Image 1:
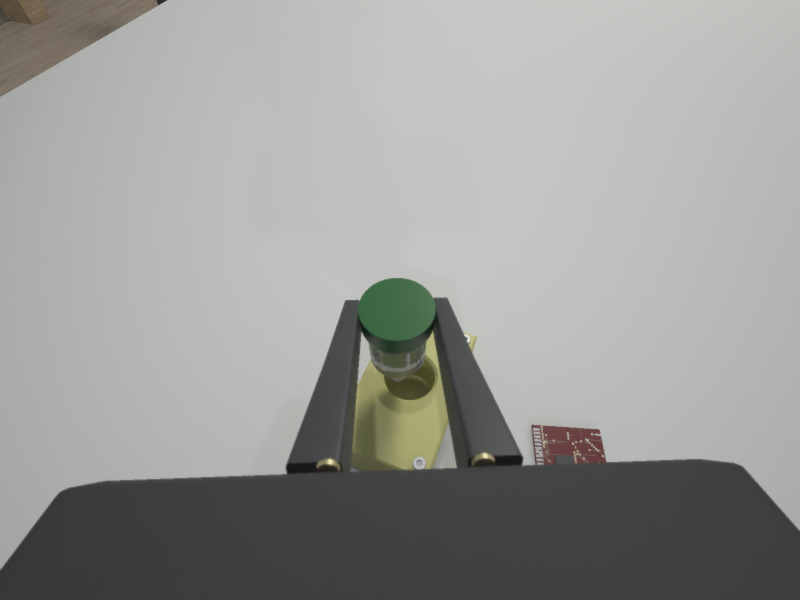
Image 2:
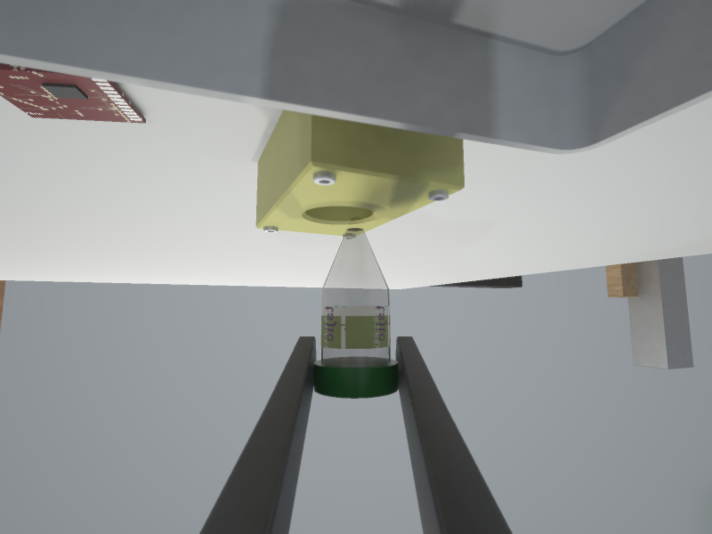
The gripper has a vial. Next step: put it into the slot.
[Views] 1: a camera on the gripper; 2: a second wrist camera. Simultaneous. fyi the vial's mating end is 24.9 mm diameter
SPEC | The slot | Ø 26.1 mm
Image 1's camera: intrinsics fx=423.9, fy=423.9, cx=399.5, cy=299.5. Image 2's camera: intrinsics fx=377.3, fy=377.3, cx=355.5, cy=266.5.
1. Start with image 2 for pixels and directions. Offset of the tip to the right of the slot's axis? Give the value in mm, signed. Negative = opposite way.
+5.8

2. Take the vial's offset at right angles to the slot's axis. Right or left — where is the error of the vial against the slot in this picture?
Right

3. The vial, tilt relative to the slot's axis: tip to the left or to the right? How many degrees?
Left, 0.4°

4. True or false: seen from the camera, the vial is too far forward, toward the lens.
True

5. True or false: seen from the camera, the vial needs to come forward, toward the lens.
False
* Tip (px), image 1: (398, 375)
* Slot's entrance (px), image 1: (409, 375)
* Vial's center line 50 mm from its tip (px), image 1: (397, 318)
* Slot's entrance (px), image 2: (339, 216)
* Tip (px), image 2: (355, 229)
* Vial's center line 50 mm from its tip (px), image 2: (355, 366)
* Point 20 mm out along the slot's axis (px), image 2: (339, 268)
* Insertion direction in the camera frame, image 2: [0.00, -0.99, 0.12]
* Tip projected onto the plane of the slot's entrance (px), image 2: (355, 214)
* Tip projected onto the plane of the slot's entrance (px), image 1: (398, 380)

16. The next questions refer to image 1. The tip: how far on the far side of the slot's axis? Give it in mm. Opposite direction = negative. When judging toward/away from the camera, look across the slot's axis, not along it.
-3.4

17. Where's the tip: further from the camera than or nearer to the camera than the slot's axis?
Nearer
